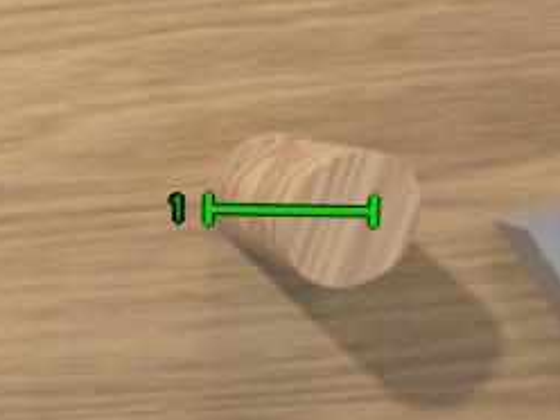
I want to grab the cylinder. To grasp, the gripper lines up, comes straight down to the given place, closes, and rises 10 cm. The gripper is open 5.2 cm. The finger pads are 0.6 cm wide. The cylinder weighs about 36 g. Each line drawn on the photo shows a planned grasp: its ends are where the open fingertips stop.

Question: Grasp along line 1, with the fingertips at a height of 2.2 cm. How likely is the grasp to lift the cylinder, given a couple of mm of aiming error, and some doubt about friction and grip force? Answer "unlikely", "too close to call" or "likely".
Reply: likely
